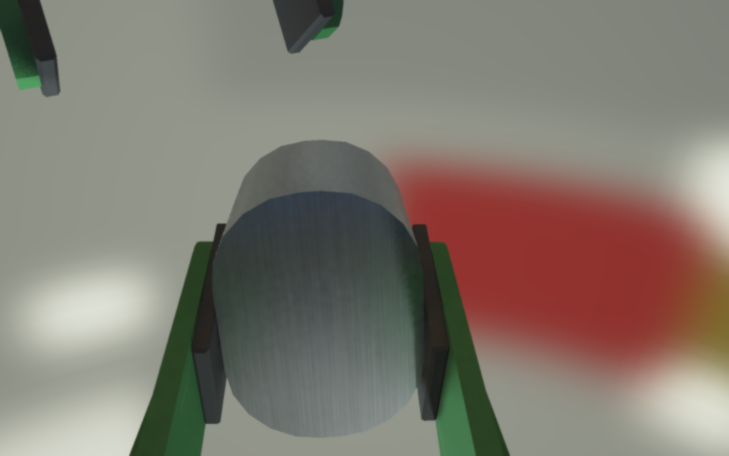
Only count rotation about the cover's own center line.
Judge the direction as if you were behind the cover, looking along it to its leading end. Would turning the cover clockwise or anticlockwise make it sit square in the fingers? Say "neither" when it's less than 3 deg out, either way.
clockwise
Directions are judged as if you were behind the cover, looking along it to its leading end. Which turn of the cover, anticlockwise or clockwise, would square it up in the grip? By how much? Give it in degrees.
clockwise, 4 deg
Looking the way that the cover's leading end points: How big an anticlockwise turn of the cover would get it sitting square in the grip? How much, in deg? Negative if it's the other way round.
-4
